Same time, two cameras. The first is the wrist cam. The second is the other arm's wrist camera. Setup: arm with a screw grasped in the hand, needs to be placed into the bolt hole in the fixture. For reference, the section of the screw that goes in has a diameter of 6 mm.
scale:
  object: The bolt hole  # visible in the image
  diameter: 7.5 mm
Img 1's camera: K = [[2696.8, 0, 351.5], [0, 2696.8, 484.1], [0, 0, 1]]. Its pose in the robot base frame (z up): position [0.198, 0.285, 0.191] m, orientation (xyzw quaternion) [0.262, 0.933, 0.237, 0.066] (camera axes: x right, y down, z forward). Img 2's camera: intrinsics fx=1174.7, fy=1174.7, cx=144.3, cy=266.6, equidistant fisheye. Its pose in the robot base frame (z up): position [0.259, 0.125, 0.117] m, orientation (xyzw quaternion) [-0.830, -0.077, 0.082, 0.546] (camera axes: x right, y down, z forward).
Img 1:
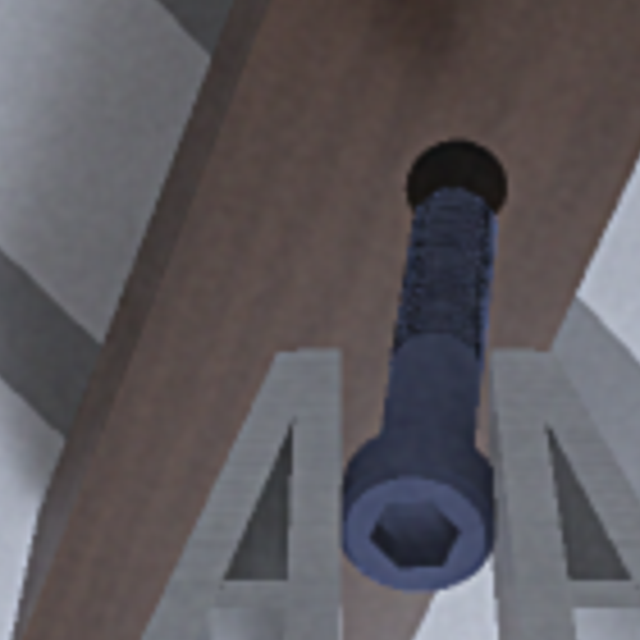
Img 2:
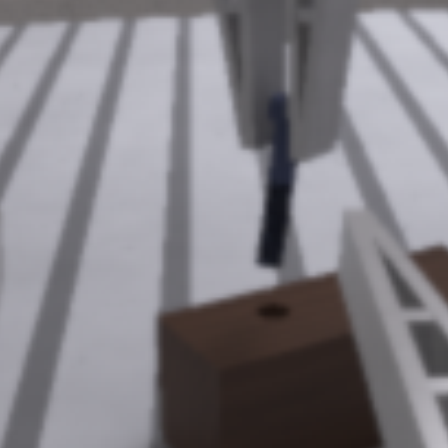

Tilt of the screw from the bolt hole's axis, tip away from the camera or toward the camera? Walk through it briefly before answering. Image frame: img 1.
Tip at (454, 225)
30 mm back along its center line: (422, 477)
If it were straight, that would be at (472, 425)
The difference has a component of 49.7 px away from the camera
At about 14.98 px/mm, that's 49.7 / 14.98 = 3.3 mm
Its back end leans asin(3.3 / 30) = 6° that way, so its tip points toward the camera
So: toward
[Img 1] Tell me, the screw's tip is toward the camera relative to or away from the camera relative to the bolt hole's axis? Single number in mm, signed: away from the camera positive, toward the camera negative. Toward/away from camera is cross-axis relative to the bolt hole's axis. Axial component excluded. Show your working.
Img 1: tip at (454, 225), bolt hole at (456, 187)
Img 2: tip at (268, 264), bolt hole at (273, 311)
Let g be the gap along the axis, d the offset away from img 1's camera, and s the offset to the right in img 1
s ≈ -0.4 mm
In img 1 it looks 2.5 mm out along the axis: 0.38 g + 0.93 d = 2.5
In img 2 it looks 9.9 mm out along the axis: 0.9 g + 0.36 d + 0.23 s = 9.9
Solving: g = 12.0 mm, d = -2.2 mm
So: -2.2
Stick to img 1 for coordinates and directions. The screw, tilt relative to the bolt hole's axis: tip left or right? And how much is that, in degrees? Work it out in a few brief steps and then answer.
Tip at (454, 225)
30 mm back along its center line: (422, 477)
If it were straight, that would be at (472, 425)
The difference has a component of 54.3 px left
At about 16.95 px/mm, that's 54.3 / 16.95 = 3.2 mm
Its back end leans asin(3.2 / 30) = 6° that way, so its tip points right
So: 6° right
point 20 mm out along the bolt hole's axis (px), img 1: (466, 302)
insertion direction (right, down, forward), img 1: [0.00, -0.48, 0.88]
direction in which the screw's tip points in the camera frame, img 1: [0.10, -0.58, 0.81]
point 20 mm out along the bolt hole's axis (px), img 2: (272, 224)
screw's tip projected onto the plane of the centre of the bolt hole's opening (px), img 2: (269, 315)
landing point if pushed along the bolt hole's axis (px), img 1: (449, 160)
